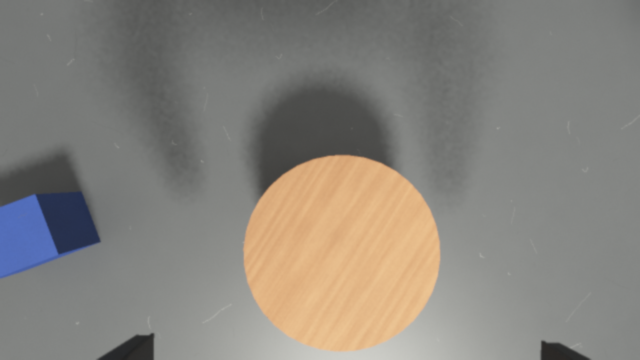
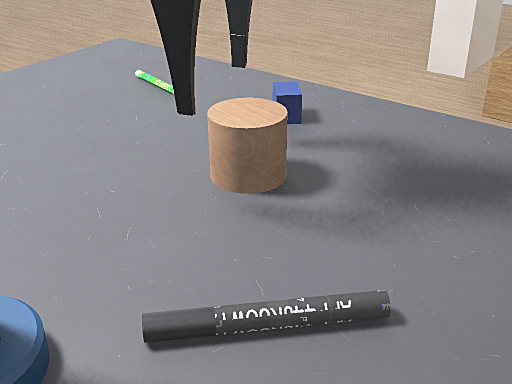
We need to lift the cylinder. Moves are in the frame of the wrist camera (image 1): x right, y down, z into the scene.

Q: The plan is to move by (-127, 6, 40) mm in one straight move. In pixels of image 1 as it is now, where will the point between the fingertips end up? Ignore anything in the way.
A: (7, 326)

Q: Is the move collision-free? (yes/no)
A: no
